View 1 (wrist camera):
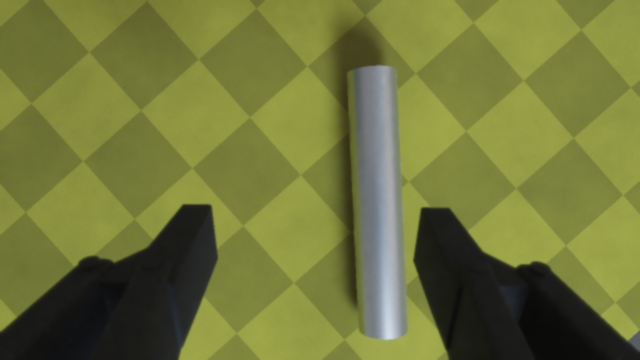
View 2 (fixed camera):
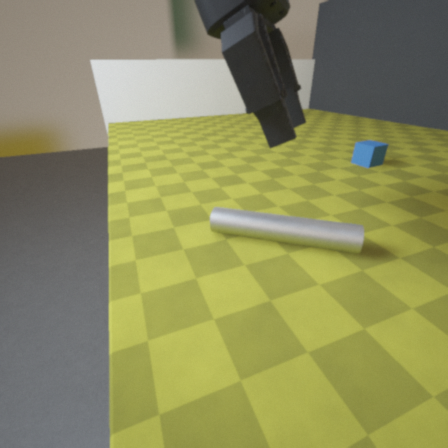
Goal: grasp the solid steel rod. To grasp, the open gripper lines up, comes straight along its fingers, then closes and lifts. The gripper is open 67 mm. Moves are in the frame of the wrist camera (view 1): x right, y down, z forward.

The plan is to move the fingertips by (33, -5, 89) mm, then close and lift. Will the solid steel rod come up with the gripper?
Yes.

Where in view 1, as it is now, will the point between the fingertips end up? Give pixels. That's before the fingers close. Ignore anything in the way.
(375, 202)

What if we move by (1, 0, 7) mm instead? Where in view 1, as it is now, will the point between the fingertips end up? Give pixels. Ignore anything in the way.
(318, 231)

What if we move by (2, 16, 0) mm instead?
(322, 281)
